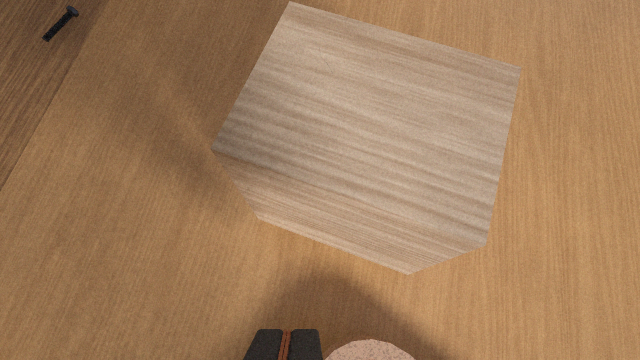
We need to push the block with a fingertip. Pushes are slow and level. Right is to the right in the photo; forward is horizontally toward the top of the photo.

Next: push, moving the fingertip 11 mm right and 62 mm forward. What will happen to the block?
It slides, and turns clockwise by about 10° (seen from above).

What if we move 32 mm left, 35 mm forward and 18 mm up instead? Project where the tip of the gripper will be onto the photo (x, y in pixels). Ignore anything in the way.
[178, 226]

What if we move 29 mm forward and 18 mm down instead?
[294, 260]

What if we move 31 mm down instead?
[294, 338]
